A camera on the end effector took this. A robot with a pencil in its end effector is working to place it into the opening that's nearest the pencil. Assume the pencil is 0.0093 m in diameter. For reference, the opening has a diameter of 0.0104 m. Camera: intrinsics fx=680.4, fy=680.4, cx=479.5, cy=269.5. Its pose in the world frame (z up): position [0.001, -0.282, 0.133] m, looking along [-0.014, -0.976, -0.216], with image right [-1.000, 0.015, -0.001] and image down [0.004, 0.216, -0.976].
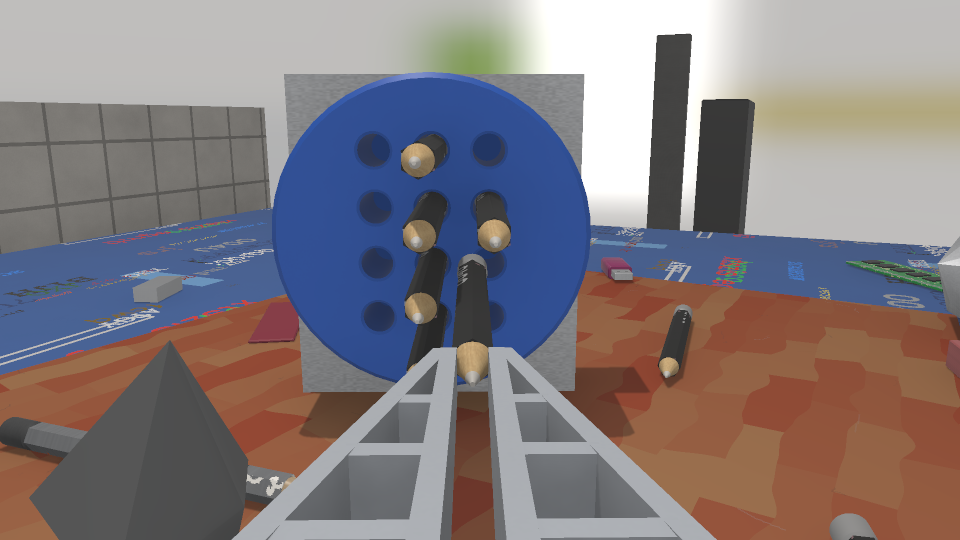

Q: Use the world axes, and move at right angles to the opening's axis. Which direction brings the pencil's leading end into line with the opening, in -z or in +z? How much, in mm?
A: 0 mm
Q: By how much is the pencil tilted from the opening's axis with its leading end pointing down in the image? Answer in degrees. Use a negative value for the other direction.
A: 0
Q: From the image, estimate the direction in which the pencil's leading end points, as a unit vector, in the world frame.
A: [0.00, -1.00, 0.00]
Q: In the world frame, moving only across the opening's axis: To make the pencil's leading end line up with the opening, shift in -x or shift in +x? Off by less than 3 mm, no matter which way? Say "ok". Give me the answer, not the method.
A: -x
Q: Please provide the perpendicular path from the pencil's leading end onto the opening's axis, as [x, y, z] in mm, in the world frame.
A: [-5.4, 0.0, 0.1]
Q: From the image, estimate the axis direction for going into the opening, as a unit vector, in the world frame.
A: [0.00, -1.00, 0.00]
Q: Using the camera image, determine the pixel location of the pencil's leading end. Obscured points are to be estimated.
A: (472, 267)
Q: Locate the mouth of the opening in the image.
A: (488, 263)
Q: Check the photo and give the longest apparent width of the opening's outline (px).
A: 32 px
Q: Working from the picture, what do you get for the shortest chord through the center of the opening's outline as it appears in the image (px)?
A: 31 px
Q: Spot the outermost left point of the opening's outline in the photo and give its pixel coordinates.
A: (472, 263)
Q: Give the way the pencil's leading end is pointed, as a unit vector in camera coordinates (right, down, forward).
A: [-0.01, -0.22, 0.98]
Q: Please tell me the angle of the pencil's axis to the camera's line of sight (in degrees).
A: 12°
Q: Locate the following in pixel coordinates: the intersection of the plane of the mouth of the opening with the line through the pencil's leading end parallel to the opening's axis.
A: (472, 263)
